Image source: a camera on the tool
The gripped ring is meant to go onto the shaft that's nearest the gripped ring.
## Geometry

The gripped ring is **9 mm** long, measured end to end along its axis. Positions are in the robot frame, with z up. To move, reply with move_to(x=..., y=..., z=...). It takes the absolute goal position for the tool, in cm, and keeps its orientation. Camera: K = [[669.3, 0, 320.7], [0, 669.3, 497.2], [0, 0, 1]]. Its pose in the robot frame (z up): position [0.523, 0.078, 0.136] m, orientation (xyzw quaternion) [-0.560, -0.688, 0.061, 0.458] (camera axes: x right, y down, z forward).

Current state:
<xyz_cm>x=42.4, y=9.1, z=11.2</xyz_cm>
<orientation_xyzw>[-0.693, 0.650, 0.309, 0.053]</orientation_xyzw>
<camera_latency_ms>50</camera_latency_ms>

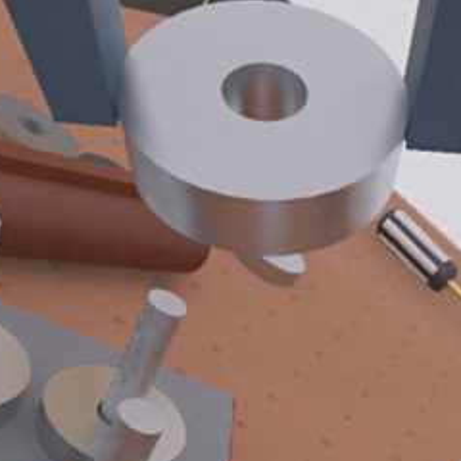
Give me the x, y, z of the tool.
x=42.4, y=9.1, z=11.2

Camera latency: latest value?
50 ms

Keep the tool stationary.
move_to(x=42.4, y=9.1, z=11.2)
